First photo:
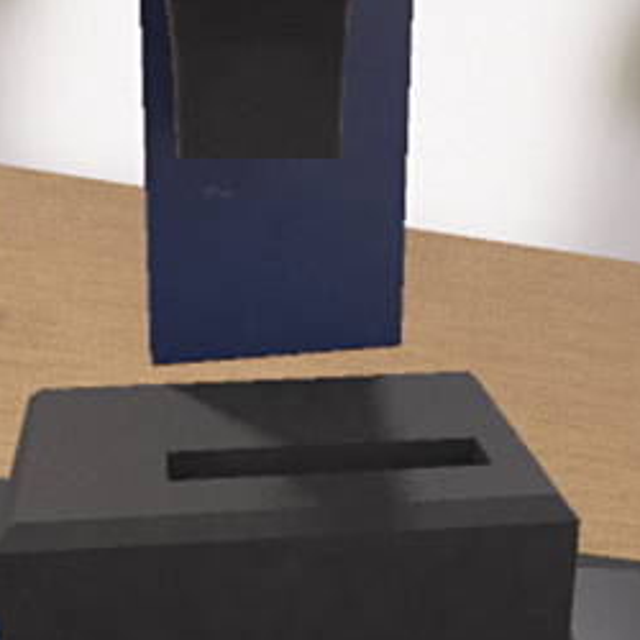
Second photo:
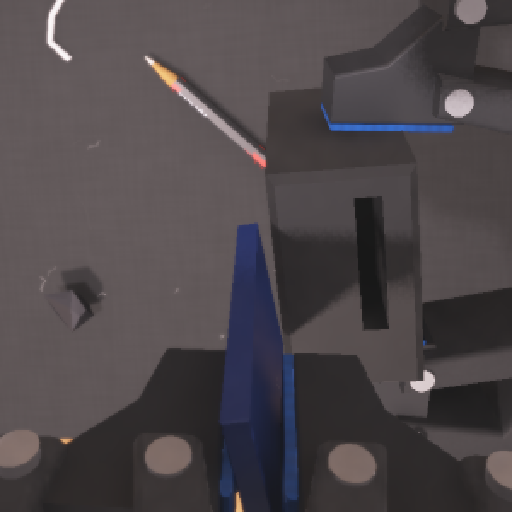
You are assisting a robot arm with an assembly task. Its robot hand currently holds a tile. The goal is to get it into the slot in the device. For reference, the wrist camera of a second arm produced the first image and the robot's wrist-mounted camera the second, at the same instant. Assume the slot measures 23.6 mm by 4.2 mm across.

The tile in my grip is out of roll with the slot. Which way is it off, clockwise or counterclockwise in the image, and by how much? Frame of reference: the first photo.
Counterclockwise, by 4.6°.

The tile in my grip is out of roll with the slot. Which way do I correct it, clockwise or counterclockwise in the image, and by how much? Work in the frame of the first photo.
Clockwise, by 4.6°.

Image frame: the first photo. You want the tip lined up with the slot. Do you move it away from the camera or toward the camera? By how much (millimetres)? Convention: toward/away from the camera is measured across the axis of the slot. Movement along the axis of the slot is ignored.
Toward, 16.9 mm

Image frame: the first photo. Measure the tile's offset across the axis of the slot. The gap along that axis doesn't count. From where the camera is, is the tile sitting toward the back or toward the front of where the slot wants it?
back

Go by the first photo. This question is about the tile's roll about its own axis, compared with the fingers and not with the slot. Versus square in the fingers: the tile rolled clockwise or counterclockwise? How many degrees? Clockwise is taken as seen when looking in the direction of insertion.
Counterclockwise, 11.5°

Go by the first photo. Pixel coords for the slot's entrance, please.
(327, 458)

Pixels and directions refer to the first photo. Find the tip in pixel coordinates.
(275, 350)

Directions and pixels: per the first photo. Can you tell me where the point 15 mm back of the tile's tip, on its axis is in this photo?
(276, 189)

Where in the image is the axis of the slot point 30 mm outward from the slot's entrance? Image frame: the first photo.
(336, 50)

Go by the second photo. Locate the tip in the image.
(261, 286)

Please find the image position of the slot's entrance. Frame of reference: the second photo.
(372, 266)

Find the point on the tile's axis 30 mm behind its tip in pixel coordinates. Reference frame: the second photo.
(257, 439)

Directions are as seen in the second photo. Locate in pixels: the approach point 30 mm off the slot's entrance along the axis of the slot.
(406, 413)

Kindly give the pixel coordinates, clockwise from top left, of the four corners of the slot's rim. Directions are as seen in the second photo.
(354, 198), (382, 196), (389, 329), (362, 330)

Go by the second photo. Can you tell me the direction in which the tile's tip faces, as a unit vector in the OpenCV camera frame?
[0.05, -0.33, 0.94]

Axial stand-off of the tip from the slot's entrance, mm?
1.0 mm

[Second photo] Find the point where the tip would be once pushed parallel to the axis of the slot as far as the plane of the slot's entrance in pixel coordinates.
(261, 282)

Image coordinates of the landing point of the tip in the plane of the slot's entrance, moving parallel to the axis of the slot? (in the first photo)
(275, 360)

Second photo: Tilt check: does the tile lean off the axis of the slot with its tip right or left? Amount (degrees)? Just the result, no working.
Left, 0.7°
